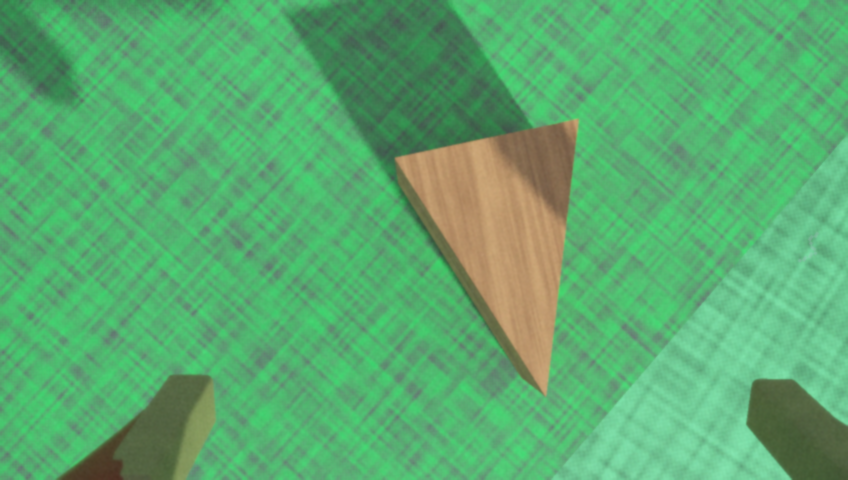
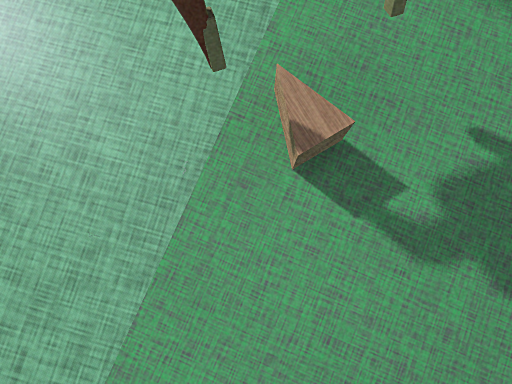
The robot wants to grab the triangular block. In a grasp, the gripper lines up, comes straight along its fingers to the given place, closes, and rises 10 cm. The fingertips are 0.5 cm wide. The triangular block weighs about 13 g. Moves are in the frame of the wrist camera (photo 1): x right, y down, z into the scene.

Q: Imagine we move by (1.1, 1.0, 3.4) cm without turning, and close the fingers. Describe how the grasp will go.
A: The fingers miss it, and close on air.
